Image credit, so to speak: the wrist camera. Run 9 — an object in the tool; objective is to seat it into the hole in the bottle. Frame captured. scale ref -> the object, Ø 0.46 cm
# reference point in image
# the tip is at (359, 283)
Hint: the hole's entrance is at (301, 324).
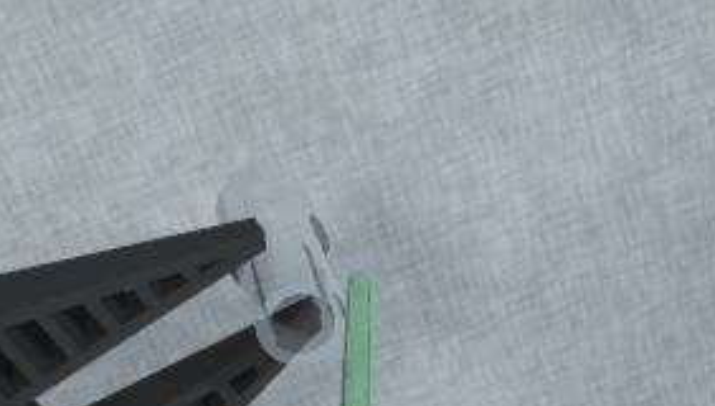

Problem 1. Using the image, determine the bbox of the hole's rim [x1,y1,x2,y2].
[268, 293, 334, 354]

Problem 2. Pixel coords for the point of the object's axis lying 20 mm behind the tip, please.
(357, 335)

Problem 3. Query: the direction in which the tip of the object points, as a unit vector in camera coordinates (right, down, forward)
[0.08, -0.59, 0.81]

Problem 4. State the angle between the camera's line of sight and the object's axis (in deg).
26

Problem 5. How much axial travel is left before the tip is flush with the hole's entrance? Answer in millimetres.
30 mm

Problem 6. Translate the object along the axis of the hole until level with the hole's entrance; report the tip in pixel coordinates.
(330, 216)

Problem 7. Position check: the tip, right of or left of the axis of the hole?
Right

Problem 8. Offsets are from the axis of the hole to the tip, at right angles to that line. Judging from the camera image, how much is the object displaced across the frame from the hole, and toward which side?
13 mm toward the right

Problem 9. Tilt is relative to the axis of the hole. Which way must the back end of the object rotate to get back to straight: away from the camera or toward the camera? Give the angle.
Away from the camera, 4°

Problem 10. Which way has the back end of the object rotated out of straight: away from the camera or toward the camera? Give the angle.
Toward the camera, 4°

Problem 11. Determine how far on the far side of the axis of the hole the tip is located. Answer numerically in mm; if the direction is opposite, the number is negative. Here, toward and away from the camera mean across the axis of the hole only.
-21

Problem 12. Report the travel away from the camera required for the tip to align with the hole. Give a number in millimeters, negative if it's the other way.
21

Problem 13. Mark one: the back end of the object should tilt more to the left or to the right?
right

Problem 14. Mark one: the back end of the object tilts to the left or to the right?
left
